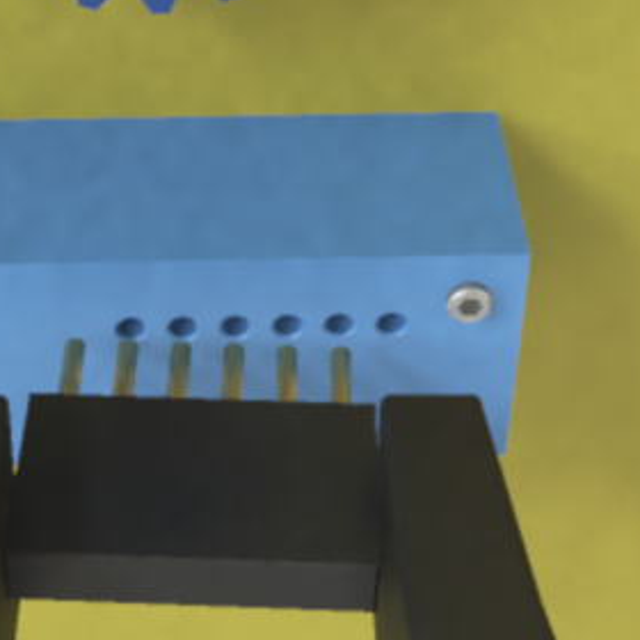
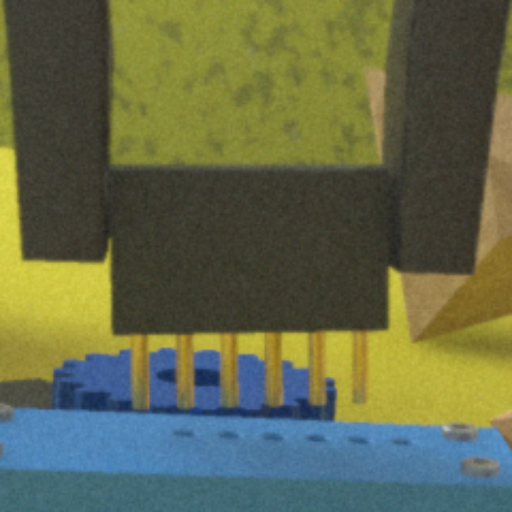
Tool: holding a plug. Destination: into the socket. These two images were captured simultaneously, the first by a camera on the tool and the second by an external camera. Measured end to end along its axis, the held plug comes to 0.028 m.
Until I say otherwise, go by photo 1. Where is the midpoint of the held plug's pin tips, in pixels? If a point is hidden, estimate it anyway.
(207, 349)
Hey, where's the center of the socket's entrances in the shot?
(261, 327)
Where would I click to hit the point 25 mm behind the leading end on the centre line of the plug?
(192, 555)
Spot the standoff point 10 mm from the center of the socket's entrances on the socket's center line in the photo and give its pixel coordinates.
(266, 402)
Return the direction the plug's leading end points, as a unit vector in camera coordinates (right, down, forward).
[0.04, -0.59, 0.80]
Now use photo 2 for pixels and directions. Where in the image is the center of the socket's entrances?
(295, 437)
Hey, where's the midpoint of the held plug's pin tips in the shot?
(251, 404)
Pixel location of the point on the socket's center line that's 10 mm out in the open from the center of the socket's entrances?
(301, 354)
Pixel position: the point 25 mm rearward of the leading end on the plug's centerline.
(249, 193)
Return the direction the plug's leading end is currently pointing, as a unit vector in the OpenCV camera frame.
[-0.02, 0.98, 0.19]
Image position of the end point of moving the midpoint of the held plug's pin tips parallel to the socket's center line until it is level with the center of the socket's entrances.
(249, 434)
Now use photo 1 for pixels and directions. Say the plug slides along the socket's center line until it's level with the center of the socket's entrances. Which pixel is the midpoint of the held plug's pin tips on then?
(206, 323)
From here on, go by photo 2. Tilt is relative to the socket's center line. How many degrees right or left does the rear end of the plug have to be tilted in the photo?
4° right.
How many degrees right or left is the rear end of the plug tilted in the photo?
4° left.
